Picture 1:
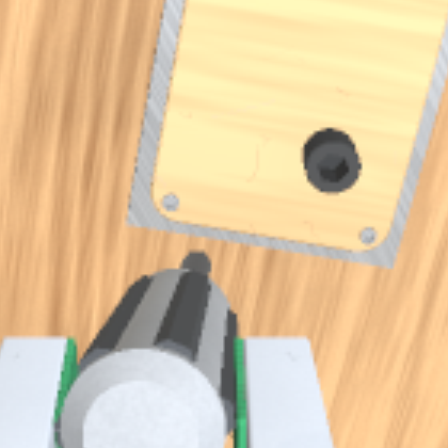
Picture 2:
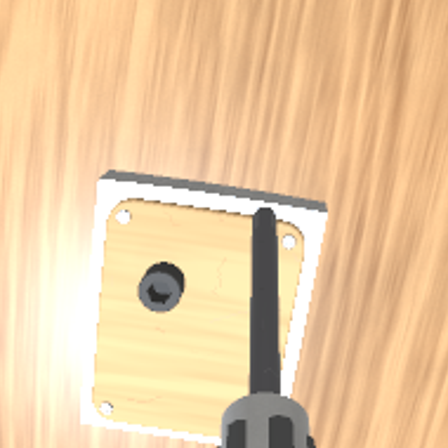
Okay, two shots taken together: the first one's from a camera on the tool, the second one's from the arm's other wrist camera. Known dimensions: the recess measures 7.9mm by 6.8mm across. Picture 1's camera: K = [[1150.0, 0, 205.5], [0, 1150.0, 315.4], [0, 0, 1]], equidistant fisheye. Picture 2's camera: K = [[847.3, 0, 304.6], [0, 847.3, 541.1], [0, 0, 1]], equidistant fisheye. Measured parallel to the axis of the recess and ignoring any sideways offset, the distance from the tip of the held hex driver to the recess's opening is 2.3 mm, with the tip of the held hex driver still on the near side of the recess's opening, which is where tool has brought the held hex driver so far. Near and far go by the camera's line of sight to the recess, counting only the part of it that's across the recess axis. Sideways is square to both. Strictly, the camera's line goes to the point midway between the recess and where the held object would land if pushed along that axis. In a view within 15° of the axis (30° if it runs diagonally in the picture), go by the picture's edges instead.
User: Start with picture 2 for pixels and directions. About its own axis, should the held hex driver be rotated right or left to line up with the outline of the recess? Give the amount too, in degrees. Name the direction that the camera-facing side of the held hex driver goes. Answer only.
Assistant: right, 11°
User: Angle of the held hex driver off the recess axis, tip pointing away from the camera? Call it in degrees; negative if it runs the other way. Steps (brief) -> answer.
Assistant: Tip at [264, 215]
50 mm back along its center line: [264, 329]
If it were straight, that would be at [252, 268]
The difference has a component of 57.1 px away from the camera
At about 3.97 px/mm, that's 57.1 / 3.97 = 14.4 mm
Its back end leans asin(14.4 / 50) = 17° that way, so its tip points towards the camera
Final answer: -17
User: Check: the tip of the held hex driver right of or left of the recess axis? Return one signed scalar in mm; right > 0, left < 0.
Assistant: 20.6
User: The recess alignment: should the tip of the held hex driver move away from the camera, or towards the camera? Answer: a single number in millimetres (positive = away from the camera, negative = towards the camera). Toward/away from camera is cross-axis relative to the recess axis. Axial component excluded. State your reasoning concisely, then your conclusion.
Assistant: Picture 2: tip at [264, 215], recess at [159, 292]
Picture 1: tip at [197, 263], recess at [333, 168]
Let g be the gap along the axis, d the offset away from picture 2's camera, and s the offset to the right in picture 2
s ≈ 20.6 mm
In picture 2 it looks -32.9 mm out along the axis: 0.37 g + 0.92 d - 0.1 s = -32.9
In picture 1 it looks 12.5 mm out along the axis: 0.39 g - 0.7 d - 0.6 s = 12.5
Solving: g = 2.1 mm, d = -34.4 mm
Final answer: 34.4
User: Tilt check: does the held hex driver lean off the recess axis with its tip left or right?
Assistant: left
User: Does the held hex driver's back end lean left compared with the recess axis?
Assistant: no
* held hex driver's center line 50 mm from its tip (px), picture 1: [186, 295]
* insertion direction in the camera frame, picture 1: [-0.01, -0.49, 0.87]
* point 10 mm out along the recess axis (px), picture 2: [153, 303]
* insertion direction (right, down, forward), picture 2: [0.01, -0.59, 0.81]
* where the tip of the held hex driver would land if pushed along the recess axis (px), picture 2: [265, 213]
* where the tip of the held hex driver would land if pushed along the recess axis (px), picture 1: [197, 259]
